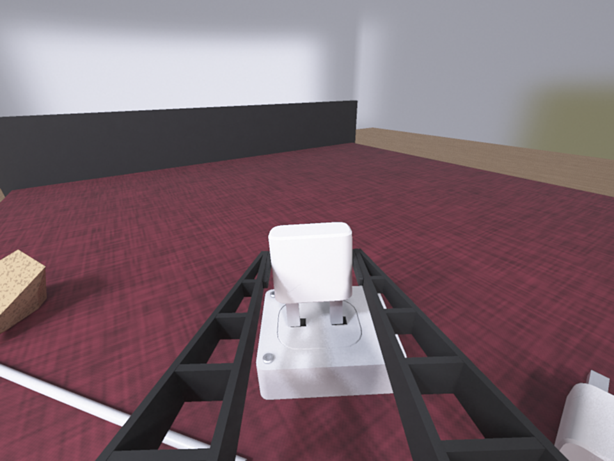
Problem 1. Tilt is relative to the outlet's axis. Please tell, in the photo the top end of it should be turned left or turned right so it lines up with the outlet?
right

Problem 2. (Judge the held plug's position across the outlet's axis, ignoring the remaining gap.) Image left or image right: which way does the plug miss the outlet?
Image left

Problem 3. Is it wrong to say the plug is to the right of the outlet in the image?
Yes

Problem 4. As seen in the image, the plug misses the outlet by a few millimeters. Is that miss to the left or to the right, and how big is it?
To the left, 1.8 mm

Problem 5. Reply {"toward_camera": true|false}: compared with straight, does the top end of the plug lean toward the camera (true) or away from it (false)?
{"toward_camera": false}

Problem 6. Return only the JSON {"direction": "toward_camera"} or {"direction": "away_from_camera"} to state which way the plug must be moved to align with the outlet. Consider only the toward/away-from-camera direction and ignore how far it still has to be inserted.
{"direction": "away_from_camera"}

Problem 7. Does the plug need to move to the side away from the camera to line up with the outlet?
Yes

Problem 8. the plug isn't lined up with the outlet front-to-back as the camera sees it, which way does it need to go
back, away from the camera
